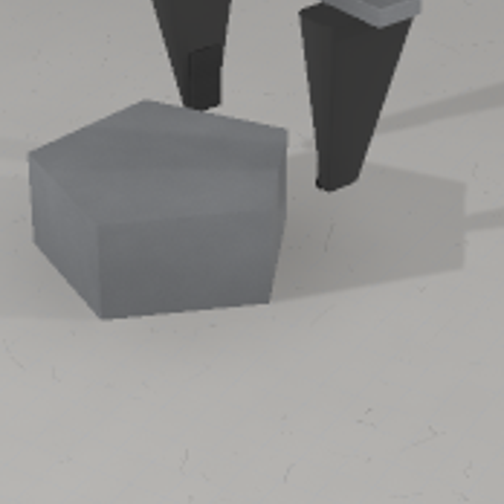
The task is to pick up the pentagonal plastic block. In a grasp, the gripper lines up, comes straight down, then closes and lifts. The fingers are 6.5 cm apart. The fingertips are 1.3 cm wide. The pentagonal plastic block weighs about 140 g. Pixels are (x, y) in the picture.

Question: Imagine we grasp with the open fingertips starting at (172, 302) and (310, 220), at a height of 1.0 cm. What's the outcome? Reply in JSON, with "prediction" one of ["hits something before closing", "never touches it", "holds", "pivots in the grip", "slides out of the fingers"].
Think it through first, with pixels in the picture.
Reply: Way in: clear.
The fingers overlap it by 2.3 cm from their tips.
They meet a corner or a slope.
That's too steep for friction to hold.
Answer: {"prediction": "slides out of the fingers"}
